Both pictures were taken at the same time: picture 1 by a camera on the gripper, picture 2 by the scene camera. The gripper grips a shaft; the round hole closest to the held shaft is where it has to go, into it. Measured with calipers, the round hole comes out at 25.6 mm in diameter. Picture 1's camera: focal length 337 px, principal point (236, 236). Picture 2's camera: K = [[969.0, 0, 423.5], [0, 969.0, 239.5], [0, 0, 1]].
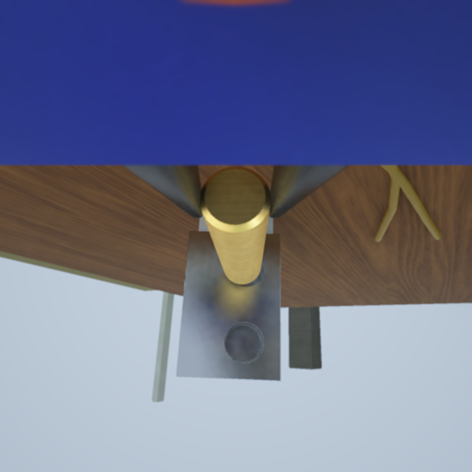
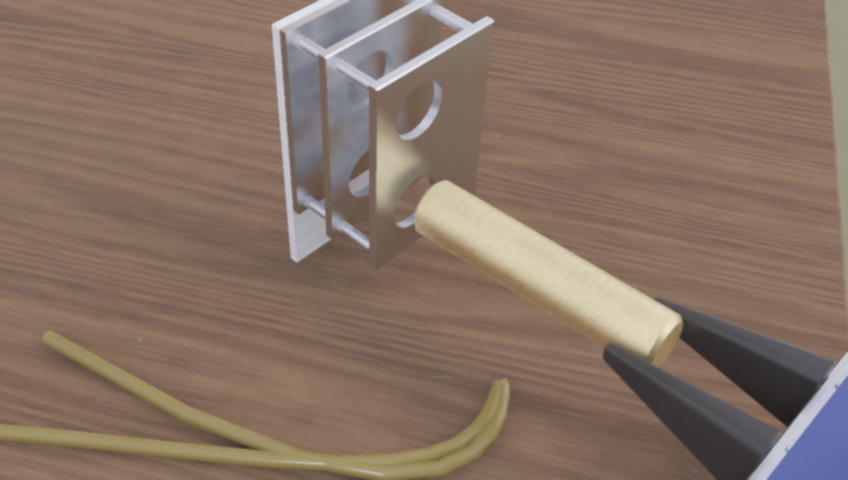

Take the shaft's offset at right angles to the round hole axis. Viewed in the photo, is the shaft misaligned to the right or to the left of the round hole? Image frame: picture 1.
Left
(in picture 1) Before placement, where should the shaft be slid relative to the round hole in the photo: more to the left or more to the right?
It should be slid more to the right.
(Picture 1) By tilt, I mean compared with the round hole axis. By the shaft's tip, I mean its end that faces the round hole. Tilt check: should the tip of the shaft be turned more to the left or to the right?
left
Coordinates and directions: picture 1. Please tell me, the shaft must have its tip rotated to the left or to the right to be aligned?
To the left.
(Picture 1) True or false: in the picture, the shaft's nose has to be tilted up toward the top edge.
False
